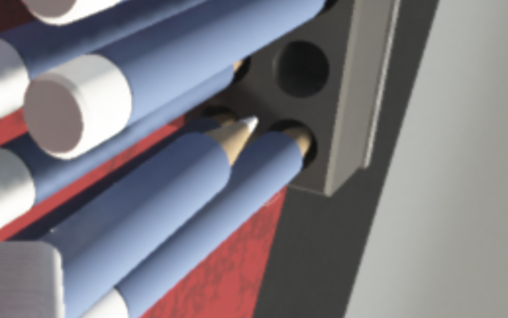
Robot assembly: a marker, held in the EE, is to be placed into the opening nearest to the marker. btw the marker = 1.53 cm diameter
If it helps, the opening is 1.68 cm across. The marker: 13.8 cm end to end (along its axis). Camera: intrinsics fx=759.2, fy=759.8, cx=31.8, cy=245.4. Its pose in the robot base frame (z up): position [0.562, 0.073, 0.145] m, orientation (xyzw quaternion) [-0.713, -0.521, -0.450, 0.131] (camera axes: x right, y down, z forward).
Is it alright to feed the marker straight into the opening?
Not yet. Tilt the marker's tail end 2° left, pivoting on its leading end. Move the marker 2 mm left and 3 mm up in the image. Then push it straight in.
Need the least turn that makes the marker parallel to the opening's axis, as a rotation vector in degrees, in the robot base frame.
[2, 0, 0]
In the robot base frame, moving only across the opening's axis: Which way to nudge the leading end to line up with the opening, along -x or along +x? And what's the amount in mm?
3 mm -x
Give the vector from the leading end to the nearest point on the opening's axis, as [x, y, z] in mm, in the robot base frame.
[-3.4, 0.0, -2.1]
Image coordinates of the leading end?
[254, 119]
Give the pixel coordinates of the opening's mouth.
[300, 69]
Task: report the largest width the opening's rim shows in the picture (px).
58
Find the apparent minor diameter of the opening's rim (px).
57
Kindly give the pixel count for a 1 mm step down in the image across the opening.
3.4
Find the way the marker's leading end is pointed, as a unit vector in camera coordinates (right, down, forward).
[0.59, -0.43, 0.68]
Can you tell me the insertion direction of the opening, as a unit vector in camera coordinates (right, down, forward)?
[0.63, -0.42, 0.66]
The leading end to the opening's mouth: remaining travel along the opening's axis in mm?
34 mm
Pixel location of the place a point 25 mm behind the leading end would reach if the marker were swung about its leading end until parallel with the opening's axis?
[208, 152]
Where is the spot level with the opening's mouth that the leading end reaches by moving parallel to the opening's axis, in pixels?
[305, 82]
